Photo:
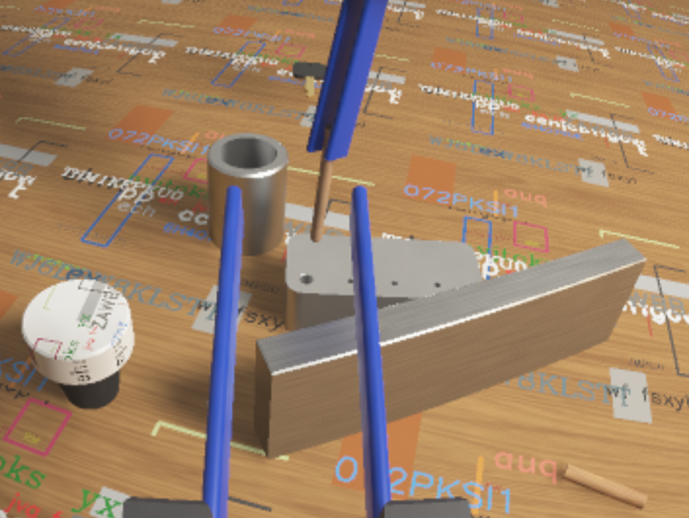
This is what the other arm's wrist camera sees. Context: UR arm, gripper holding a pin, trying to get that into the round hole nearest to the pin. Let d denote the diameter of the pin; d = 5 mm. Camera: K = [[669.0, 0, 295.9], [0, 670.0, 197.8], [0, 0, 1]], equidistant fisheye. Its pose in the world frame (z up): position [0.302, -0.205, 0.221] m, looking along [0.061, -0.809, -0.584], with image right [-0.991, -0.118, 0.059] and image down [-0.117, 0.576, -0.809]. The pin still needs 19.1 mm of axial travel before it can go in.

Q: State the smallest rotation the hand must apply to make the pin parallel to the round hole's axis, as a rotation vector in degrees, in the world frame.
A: [1, 2, 0]
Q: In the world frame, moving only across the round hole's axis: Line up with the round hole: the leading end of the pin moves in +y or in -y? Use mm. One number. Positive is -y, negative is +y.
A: -3.2
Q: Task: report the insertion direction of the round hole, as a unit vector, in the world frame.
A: [0.00, 0.00, -1.00]
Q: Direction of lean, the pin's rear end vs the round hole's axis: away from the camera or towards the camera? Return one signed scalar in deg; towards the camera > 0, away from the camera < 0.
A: 1
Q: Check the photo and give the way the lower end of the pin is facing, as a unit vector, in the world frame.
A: [0.04, -0.02, -1.00]
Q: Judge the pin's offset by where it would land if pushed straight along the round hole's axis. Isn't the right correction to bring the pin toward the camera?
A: Yes
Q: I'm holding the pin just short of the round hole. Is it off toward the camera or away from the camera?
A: It's off away from the camera.
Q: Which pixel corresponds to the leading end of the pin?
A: [315, 240]
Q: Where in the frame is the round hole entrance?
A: [306, 279]
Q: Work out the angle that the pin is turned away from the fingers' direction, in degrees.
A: 15 deg
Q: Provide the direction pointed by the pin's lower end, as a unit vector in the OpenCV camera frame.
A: [-0.10, 0.79, 0.60]
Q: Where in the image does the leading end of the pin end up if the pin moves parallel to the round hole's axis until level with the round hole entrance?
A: [311, 274]
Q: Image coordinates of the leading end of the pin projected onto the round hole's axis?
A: [309, 245]
